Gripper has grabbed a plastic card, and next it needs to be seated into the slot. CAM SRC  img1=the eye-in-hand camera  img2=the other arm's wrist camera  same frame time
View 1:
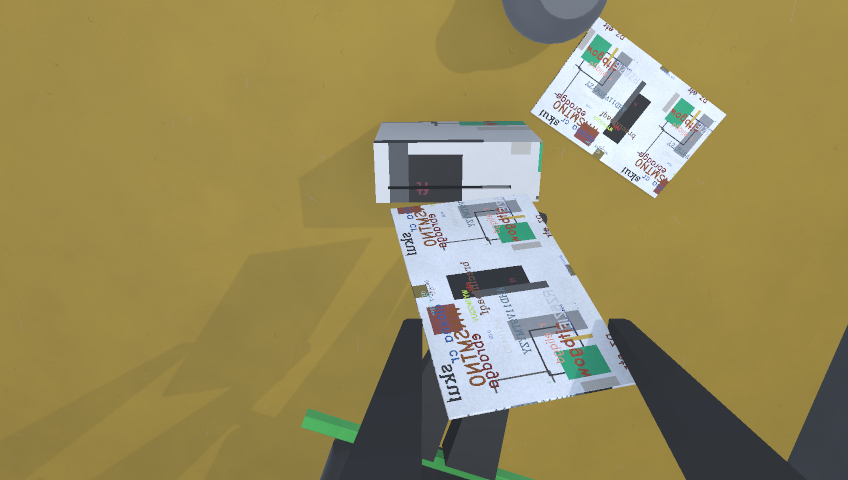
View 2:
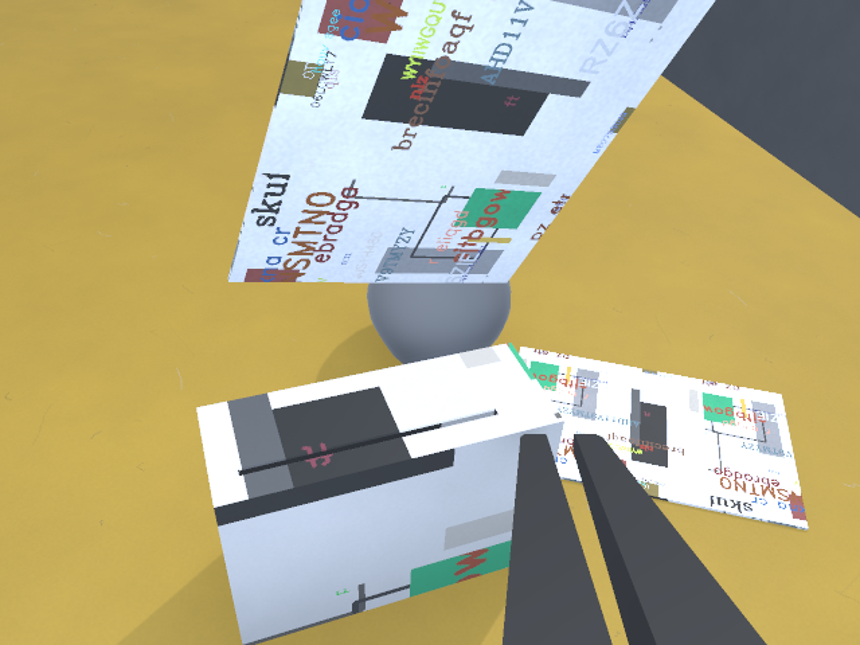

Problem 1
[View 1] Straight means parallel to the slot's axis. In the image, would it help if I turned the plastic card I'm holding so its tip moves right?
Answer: Yes
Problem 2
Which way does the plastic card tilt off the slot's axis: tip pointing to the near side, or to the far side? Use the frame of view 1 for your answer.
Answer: Near side
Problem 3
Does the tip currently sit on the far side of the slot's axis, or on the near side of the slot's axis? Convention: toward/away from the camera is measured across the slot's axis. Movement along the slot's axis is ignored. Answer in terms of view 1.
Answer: Near side
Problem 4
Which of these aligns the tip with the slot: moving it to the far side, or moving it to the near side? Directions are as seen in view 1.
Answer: Far side
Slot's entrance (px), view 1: (449, 187)
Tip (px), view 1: (460, 201)
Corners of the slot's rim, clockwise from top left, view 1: (390, 186), (507, 185), (507, 188), (391, 189)
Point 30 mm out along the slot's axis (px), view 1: (452, 209)
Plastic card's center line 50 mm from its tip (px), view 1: (503, 299)
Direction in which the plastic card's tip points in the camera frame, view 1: [-0.22, -0.66, 0.72]
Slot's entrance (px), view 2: (374, 440)
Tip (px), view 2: (379, 281)
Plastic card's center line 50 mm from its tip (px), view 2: (498, 53)
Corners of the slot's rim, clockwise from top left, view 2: (244, 468), (489, 410), (492, 414), (245, 473)
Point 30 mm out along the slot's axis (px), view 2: (374, 326)
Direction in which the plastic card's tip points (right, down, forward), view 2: [-0.36, 0.56, 0.75]
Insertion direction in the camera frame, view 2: [-0.05, 0.78, 0.62]
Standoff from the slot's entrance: 35.7 mm
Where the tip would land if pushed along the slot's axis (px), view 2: (378, 419)
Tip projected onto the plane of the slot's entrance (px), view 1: (455, 175)
